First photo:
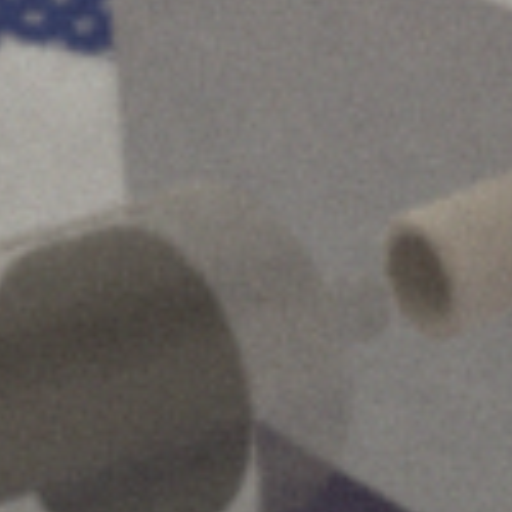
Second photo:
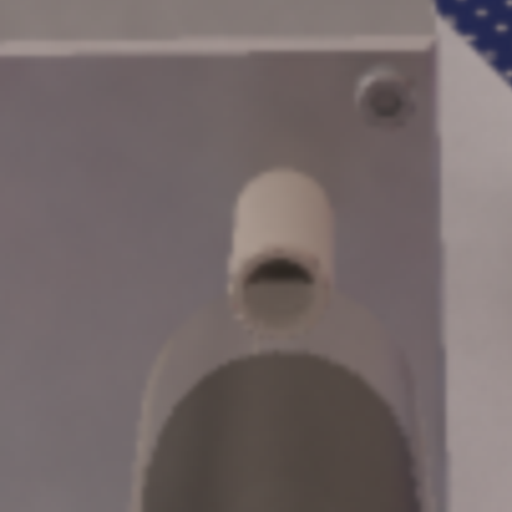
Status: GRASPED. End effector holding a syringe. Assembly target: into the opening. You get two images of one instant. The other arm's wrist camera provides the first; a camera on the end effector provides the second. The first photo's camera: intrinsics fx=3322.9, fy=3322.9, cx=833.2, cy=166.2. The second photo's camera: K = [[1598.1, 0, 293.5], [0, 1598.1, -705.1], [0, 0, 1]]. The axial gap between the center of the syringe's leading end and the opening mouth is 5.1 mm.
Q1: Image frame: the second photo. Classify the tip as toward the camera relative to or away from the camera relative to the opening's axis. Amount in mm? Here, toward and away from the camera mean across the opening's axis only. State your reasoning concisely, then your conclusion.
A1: The second photo: tip at [281, 333], opening at [279, 294]
The first photo: tip at [368, 304], opening at [419, 279]
Let g be the gap along the axis, d the offset away from the second photo's camera, and s the offset to the right in the second photo
s ≈ 0.3 mm
In the second photo it looks 3.1 mm out along the axis: 0.59 g + 0.81 d = 3.1
In the first photo it looks 4.1 mm out along the axis: 0.83 g + 0.34 d - 0.44 s = 4.1
Solving: g = 5.0 mm, d = 0.2 mm
Final answer: 0.2 mm away
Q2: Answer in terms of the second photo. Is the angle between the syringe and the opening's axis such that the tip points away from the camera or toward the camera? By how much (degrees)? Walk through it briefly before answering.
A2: If it were straight, the syringe would be seen about 37° from end-on
It's seen about 32° from end-on
Its back end leans 37 - 32 = 5° toward the camera, so its tip points away from the camera
Final answer: 5° away
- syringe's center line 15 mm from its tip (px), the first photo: [204, 359]
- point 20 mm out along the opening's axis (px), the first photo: [197, 370]
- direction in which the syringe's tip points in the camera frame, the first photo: [0.66, -0.23, 0.72]
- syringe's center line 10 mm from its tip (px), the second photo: [281, 405]
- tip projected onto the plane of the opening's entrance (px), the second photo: [283, 295]
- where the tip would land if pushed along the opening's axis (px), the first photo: [421, 282]
